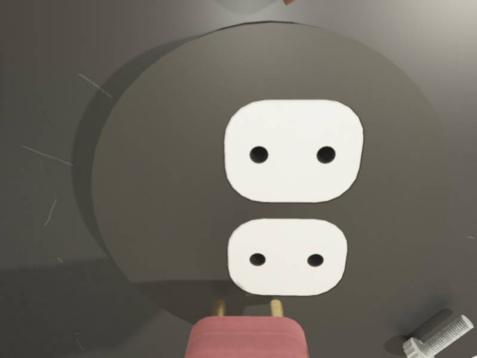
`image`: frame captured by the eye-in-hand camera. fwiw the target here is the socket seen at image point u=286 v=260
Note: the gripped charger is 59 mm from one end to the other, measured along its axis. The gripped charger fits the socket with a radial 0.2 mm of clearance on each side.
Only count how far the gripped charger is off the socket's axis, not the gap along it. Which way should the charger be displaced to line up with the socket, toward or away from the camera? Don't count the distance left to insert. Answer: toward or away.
toward

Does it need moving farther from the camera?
No.

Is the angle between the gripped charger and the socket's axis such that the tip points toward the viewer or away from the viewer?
away
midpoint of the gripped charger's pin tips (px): (247, 304)
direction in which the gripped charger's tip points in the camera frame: [0.03, -0.24, 0.97]
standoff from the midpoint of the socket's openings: 4 mm
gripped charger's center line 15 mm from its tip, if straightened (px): (246, 341)
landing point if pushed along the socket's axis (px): (247, 296)
